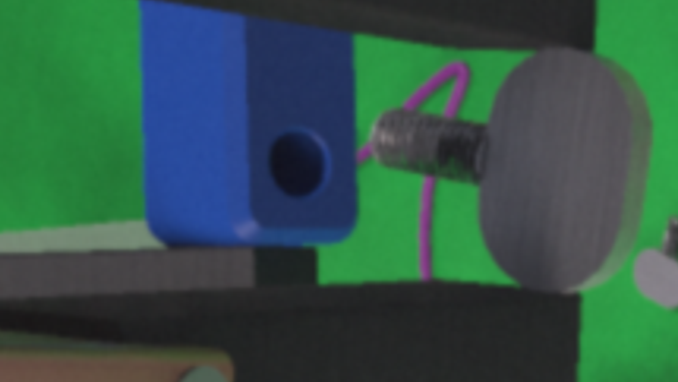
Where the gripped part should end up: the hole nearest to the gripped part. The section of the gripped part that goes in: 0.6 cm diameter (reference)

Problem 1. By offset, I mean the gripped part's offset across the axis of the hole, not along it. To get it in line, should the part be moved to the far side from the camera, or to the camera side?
To the far side from the camera, 9 mm.
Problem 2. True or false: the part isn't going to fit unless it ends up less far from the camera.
False
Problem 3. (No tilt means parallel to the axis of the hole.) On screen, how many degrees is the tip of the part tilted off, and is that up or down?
13°, up
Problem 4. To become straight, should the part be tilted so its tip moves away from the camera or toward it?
It should be tilted so its tip moves away from the camera.
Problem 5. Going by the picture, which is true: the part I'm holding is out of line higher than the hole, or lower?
higher
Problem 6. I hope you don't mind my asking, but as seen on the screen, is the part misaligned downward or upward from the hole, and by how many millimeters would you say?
Upward, 2 mm
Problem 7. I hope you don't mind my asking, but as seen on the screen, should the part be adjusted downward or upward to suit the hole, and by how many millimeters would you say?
Downward, 2 mm
